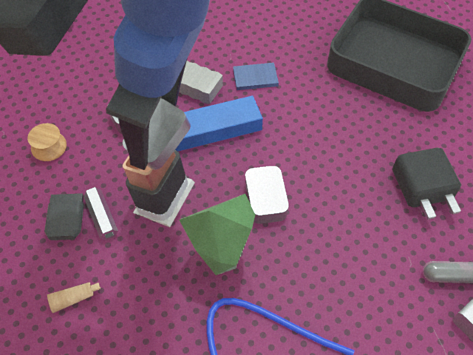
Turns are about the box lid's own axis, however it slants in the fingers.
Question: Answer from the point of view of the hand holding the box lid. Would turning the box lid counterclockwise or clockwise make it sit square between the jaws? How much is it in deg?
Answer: 17° counterclockwise

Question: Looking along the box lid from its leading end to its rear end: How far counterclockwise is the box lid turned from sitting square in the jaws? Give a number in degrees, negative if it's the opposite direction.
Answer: +17

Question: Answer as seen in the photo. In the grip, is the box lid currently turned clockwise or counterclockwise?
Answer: clockwise

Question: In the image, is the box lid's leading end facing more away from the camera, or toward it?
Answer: away
